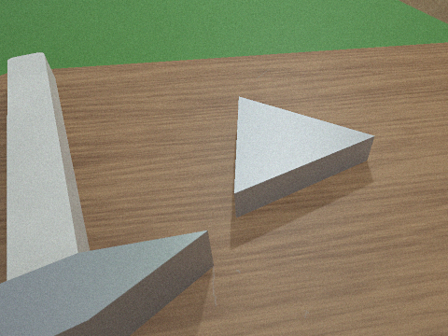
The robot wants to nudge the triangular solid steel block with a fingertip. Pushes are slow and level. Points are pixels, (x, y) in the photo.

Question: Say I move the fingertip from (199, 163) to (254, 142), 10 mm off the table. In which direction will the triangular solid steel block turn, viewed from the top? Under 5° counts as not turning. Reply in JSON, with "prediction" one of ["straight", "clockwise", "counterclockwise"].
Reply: {"prediction": "clockwise"}
